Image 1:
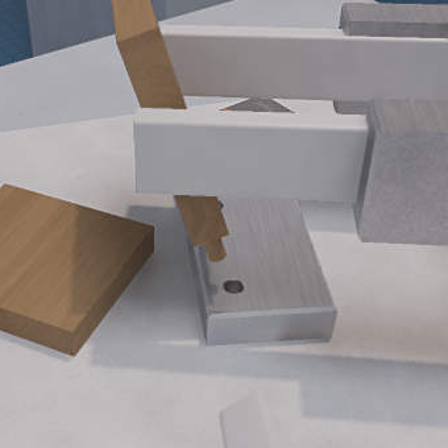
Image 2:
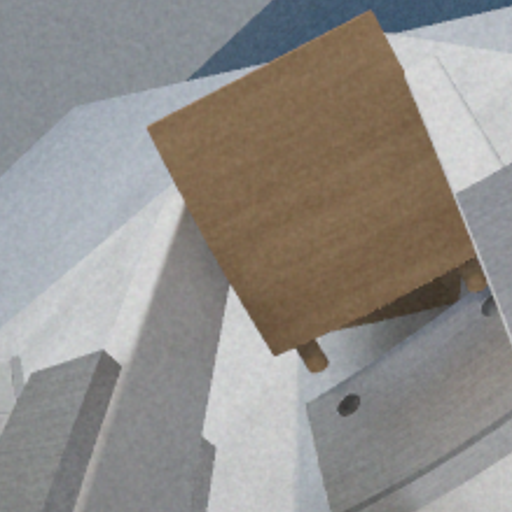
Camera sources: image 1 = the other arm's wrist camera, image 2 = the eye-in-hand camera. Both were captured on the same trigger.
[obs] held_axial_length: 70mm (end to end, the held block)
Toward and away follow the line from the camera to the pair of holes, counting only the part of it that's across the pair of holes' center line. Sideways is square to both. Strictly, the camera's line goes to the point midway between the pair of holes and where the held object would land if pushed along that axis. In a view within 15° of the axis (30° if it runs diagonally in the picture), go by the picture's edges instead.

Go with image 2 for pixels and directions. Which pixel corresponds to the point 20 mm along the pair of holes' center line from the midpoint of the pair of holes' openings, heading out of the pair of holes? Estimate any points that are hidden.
[374, 314]
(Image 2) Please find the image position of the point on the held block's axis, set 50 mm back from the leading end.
[301, 149]
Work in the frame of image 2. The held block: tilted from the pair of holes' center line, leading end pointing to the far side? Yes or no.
No
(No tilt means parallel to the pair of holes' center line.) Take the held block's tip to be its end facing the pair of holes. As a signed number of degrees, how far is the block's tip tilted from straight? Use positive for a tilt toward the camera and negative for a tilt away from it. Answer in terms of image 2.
+16°
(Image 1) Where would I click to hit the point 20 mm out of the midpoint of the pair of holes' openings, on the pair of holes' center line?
[226, 192]
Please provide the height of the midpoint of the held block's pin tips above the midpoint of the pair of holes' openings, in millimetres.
7.0 mm
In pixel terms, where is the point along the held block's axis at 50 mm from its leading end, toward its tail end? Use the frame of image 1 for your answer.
[156, 79]
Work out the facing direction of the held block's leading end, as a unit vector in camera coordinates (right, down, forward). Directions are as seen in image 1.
[0.33, 0.77, 0.55]
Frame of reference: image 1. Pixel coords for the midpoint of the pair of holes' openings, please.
[223, 243]
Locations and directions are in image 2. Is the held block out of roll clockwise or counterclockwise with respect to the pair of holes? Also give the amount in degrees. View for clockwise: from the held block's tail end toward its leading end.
Counterclockwise, 1°
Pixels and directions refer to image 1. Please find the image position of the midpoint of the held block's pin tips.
[209, 226]
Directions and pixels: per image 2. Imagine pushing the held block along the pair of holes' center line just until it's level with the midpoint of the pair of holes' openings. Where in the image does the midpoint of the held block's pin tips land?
[415, 344]
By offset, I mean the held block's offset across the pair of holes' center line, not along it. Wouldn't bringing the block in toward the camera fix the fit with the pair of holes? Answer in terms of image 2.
Yes
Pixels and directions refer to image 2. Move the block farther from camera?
No
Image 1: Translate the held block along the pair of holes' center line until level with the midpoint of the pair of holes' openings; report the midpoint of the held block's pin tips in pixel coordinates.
[208, 243]
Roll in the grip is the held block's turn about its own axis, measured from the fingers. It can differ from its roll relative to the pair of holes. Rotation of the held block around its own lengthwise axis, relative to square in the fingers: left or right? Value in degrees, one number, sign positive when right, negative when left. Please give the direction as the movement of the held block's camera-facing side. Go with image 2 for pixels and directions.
11
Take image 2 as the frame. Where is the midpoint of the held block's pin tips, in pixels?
[400, 330]
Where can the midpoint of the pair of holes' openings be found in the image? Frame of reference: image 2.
[420, 357]
